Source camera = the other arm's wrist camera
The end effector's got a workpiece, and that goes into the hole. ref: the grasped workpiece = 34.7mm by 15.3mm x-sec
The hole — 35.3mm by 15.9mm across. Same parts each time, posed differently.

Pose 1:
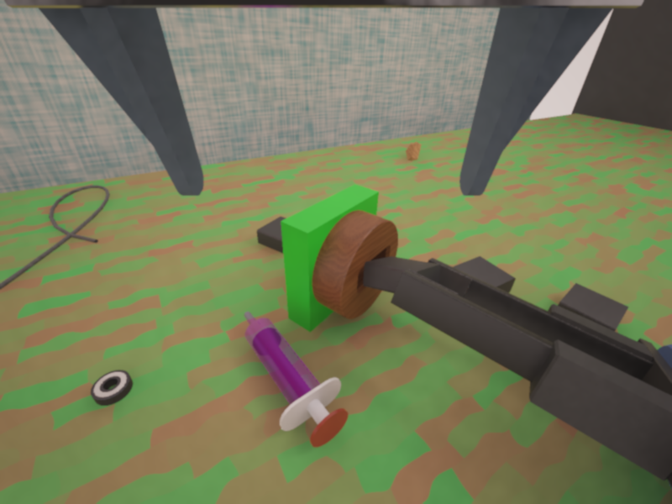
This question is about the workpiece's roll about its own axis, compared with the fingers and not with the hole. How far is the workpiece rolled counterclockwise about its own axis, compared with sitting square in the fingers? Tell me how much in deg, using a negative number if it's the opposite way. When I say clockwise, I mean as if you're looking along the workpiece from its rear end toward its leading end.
-1

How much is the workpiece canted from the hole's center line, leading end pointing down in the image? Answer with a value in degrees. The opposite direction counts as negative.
11

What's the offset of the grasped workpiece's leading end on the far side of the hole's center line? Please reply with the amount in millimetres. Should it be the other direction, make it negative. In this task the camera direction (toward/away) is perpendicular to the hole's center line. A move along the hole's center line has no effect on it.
0.0

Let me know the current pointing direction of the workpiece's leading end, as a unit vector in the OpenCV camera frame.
[-0.78, -0.13, 0.61]

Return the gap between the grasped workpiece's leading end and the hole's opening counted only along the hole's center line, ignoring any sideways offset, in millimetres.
3.3 mm

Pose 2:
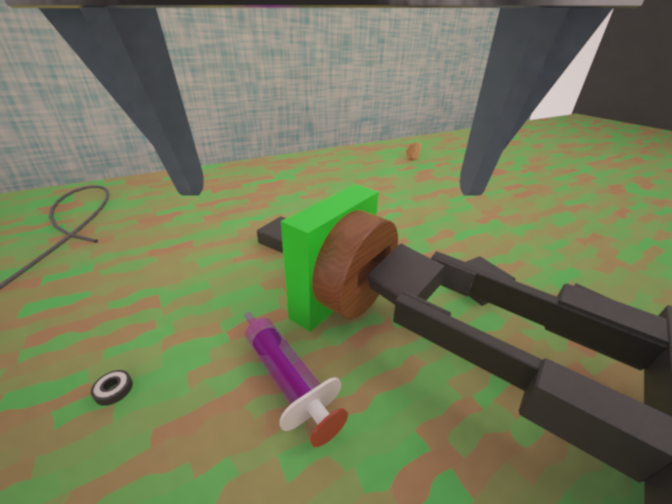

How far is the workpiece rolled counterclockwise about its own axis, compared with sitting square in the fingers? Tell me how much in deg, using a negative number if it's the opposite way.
16

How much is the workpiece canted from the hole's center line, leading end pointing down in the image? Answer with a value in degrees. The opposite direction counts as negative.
-7

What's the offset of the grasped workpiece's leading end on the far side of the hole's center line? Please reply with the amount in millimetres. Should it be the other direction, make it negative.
8.2

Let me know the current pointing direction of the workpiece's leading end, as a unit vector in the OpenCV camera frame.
[-0.68, -0.42, 0.60]

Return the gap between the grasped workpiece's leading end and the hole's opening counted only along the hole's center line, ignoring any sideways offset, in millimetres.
3.5 mm

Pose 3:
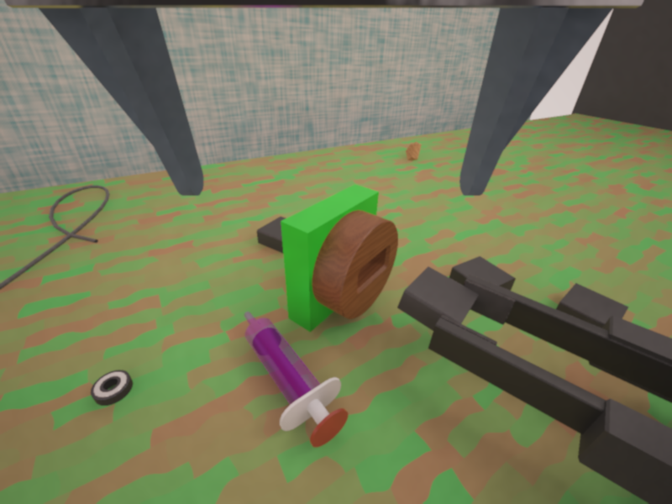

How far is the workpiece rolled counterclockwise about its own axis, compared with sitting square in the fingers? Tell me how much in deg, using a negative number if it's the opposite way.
-5

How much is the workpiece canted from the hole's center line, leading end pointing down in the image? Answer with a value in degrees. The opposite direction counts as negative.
-7

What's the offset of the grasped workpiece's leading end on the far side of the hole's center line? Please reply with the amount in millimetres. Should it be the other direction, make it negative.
-0.1

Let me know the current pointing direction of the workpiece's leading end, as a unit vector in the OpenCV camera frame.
[-0.78, -0.47, 0.41]

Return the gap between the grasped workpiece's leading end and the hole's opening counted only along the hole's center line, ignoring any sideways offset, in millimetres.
27.7 mm

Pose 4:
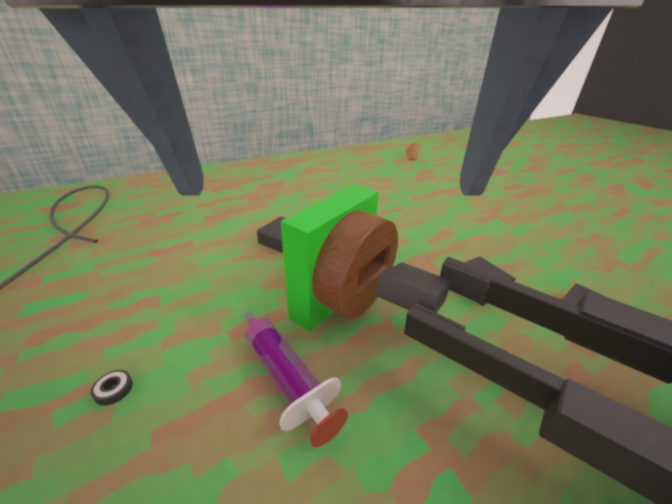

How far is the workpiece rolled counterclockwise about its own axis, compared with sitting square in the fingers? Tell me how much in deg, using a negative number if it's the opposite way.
-27

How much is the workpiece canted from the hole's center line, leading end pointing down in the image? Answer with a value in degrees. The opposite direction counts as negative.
3

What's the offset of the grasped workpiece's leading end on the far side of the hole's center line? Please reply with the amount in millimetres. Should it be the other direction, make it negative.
-1.7

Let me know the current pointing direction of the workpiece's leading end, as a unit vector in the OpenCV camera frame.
[-0.84, -0.32, 0.44]

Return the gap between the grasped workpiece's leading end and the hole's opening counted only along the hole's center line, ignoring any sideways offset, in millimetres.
12.6 mm

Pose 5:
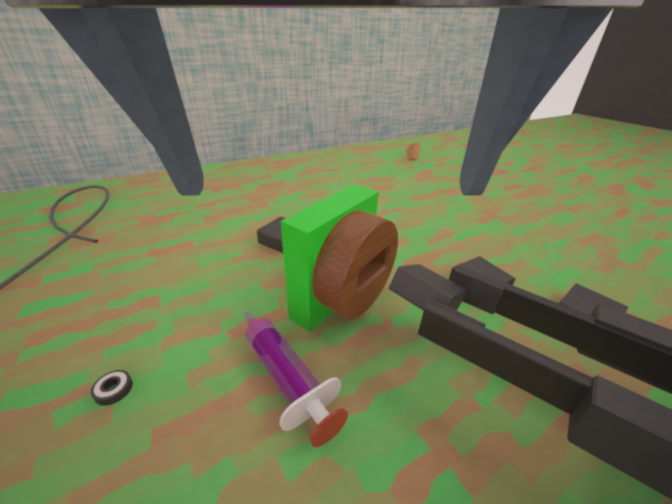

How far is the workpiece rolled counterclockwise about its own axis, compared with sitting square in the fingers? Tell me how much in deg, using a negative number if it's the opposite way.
-21

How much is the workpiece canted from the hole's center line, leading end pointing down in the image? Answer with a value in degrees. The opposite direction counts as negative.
-6

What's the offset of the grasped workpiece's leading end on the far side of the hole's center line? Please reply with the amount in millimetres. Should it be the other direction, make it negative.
0.1

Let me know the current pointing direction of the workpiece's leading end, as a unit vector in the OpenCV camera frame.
[-0.74, -0.44, 0.51]

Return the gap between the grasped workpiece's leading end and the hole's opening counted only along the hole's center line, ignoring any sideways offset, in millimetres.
20.3 mm
